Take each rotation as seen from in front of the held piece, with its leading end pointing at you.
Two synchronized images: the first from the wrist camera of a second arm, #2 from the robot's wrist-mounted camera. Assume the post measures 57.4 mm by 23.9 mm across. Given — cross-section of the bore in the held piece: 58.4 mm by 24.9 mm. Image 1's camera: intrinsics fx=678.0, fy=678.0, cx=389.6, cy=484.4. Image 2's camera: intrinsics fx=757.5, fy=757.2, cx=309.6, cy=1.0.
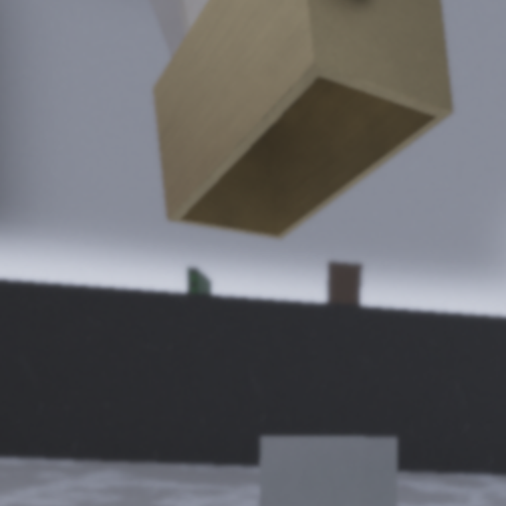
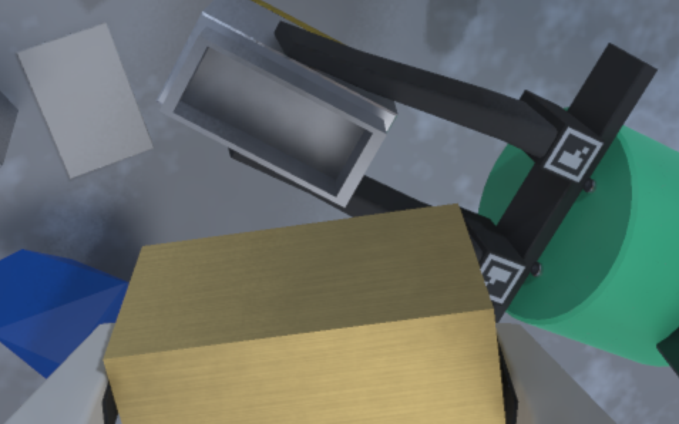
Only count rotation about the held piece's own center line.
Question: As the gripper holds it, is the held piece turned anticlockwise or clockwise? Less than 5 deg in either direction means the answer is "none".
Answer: Clockwise

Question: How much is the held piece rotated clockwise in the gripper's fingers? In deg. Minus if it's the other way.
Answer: 9

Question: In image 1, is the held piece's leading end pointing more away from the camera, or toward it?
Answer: Toward
